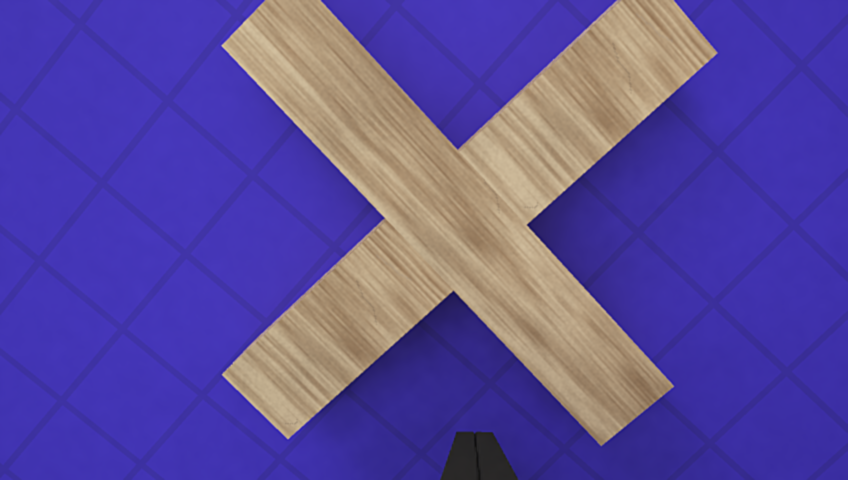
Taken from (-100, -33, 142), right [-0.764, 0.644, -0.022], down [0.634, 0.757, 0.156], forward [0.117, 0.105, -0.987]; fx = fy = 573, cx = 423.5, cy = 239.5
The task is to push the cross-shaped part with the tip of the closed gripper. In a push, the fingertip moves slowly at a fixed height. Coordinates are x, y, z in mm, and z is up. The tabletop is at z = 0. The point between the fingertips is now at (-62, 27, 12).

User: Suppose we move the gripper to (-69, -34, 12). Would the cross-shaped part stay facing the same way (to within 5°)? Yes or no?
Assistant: No

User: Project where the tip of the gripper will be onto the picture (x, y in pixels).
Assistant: (327, 234)

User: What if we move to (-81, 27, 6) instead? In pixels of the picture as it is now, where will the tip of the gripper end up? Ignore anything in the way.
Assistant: (531, 385)

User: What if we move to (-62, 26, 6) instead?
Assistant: (470, 427)
